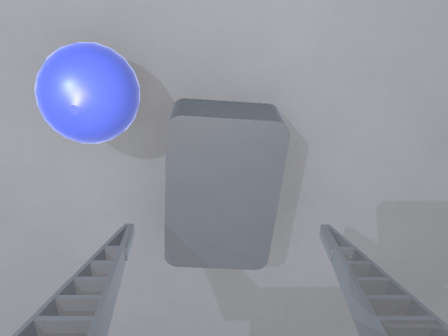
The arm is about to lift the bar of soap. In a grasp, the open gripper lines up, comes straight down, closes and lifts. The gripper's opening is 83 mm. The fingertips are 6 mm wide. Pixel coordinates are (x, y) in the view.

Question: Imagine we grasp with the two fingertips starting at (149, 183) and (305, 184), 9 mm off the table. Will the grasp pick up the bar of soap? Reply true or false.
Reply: true
